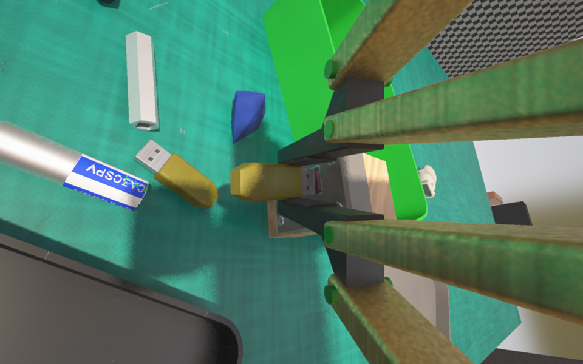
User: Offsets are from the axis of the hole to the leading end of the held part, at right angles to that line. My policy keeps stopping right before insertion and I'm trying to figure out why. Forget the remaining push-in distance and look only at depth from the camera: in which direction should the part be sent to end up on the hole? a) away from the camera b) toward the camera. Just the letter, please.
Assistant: b

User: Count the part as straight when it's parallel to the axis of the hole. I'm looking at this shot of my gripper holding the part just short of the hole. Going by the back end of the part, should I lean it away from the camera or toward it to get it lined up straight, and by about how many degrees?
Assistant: Away from the camera, 4°

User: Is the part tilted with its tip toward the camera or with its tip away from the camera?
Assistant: It's tilted 4° with its tip away from the camera.

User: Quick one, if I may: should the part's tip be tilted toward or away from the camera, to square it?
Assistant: Toward

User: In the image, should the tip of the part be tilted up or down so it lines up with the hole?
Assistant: down

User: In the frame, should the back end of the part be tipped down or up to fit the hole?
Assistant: up

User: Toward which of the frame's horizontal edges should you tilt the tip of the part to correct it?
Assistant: Toward the bottom edge

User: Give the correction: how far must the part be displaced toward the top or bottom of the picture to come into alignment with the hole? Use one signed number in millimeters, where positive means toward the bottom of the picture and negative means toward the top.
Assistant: -1.1 mm

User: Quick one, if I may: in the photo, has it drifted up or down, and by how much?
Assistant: Down, 1.1 mm

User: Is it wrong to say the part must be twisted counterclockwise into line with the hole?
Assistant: No
